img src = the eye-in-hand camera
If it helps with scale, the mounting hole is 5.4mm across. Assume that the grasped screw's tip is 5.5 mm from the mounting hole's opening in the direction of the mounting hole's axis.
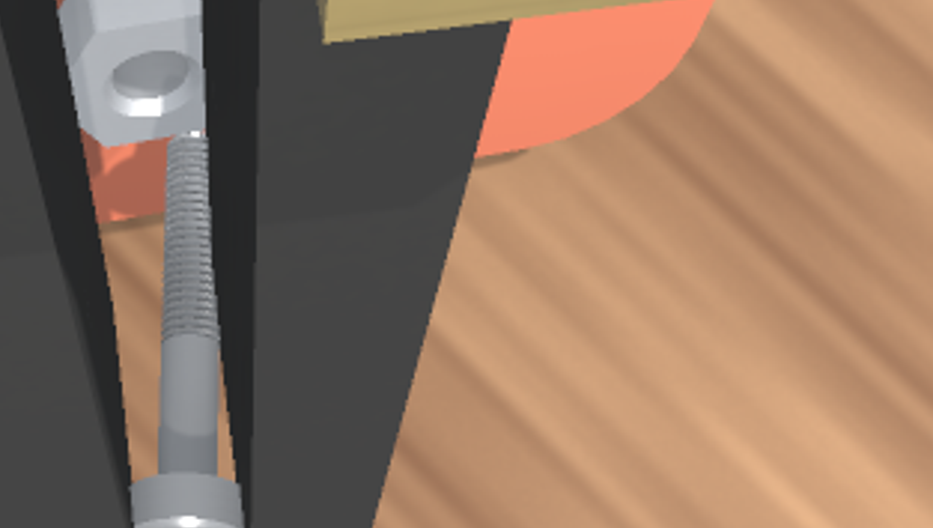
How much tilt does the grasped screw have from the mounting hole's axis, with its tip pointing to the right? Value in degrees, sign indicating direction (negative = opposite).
12

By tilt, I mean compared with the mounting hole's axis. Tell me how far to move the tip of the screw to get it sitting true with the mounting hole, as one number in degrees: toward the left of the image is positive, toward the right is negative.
12°

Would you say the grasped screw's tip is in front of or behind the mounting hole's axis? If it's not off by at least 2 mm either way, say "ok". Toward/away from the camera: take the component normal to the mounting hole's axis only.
ok
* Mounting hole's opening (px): (152, 84)
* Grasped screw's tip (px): (195, 147)
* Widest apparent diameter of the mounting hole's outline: 78 px
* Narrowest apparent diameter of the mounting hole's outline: 49 px
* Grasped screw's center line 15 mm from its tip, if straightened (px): (237, 345)
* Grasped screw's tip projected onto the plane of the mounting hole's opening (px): (180, 77)
